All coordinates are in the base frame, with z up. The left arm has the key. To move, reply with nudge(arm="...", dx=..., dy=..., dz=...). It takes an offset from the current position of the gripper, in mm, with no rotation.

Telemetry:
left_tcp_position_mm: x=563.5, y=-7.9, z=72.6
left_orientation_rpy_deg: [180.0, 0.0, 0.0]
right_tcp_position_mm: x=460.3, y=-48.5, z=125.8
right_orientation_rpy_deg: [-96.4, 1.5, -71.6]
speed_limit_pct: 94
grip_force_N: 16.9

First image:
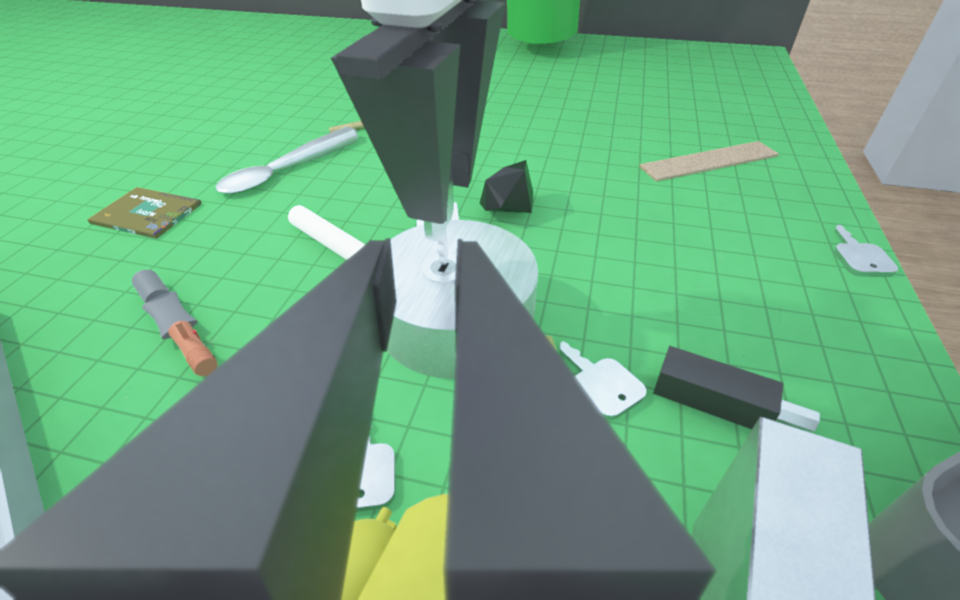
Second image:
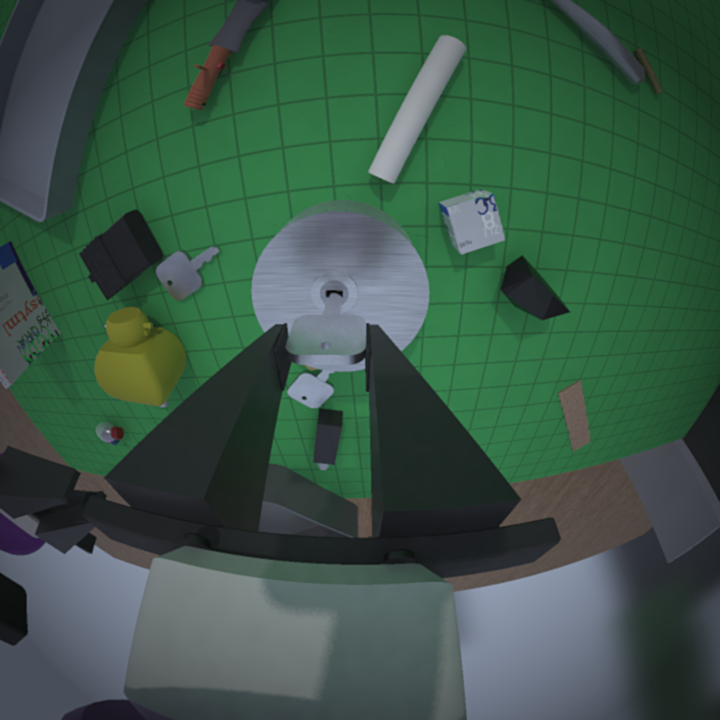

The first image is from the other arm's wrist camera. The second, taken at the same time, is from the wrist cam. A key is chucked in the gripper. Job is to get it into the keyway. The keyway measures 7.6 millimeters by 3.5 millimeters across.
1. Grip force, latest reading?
16.9 N

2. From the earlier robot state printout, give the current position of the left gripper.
x=563.5, y=-7.9, z=72.6
